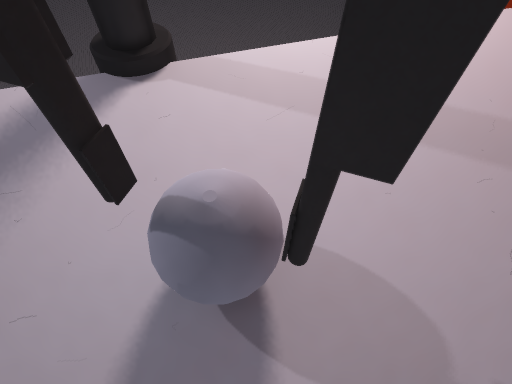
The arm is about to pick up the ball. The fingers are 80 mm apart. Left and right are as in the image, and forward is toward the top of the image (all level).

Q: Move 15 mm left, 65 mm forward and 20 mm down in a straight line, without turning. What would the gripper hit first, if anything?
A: The ball
